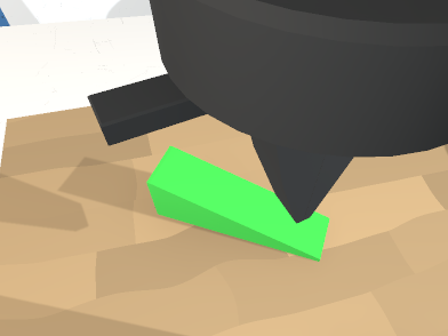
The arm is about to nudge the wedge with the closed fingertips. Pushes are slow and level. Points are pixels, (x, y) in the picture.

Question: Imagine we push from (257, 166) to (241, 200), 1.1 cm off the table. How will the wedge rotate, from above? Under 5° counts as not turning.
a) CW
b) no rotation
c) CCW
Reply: a
